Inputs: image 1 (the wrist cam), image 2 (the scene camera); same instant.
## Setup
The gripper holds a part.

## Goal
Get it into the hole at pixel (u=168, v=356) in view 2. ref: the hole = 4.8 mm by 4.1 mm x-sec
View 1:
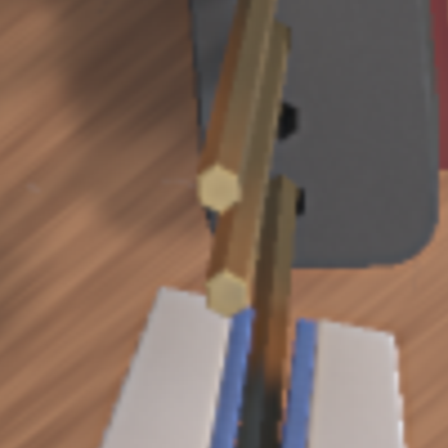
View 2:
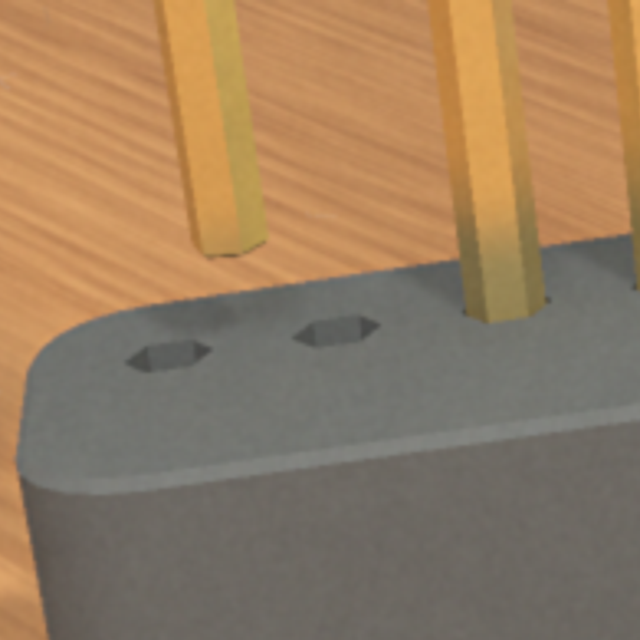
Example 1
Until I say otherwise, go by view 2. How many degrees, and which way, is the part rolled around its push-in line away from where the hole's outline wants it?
12° clockwise.

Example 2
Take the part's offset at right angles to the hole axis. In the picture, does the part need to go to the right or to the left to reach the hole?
It needs to go to the left.
